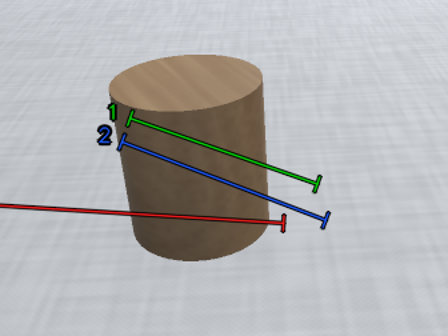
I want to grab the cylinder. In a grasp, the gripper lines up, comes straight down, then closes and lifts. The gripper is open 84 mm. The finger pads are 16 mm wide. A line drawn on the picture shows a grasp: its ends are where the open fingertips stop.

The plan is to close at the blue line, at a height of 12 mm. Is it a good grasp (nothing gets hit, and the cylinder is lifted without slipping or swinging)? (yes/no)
yes
